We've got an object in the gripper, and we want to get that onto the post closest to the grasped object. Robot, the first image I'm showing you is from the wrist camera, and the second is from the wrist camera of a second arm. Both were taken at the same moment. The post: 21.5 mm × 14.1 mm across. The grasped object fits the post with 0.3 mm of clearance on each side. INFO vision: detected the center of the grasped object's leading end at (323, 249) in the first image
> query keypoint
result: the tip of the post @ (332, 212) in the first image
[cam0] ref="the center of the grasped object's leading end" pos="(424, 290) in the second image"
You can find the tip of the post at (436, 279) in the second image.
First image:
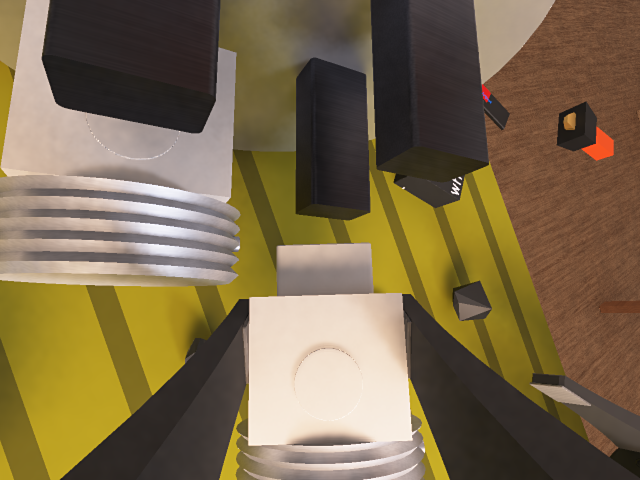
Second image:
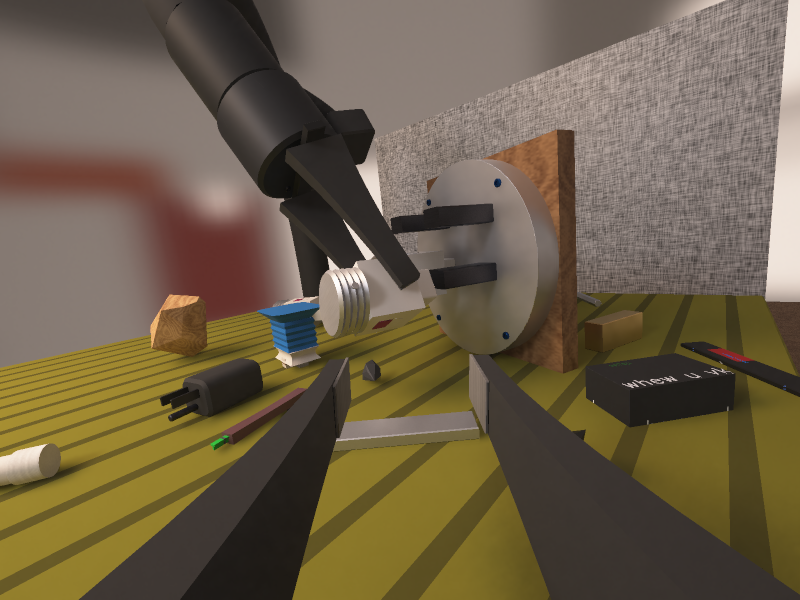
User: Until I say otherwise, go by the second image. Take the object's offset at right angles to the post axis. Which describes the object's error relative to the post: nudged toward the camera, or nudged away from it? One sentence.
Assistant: It's nudged away from the camera.
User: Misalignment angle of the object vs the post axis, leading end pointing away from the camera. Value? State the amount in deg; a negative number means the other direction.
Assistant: 1
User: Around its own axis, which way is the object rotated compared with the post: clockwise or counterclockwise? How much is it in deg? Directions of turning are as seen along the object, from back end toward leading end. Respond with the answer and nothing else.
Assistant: Counterclockwise, 27°
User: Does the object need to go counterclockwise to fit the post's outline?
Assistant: No
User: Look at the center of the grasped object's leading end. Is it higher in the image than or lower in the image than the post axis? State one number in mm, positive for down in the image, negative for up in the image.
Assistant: 6.4
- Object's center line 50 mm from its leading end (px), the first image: (328, 408)
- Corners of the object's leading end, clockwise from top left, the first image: (275, 245), (371, 242), (363, 253), (282, 255)
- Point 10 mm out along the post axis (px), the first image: (333, 243)
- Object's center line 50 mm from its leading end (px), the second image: (360, 300)
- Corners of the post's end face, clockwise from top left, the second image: (428, 269), (443, 270), (445, 289), (430, 287)
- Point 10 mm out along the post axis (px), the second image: (425, 281)
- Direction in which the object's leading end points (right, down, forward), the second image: [0.88, -0.15, 0.45]
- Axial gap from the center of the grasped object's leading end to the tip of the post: 11.2 mm
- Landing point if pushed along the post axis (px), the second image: (437, 288)
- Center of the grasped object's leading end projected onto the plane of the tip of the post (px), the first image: (323, 217)
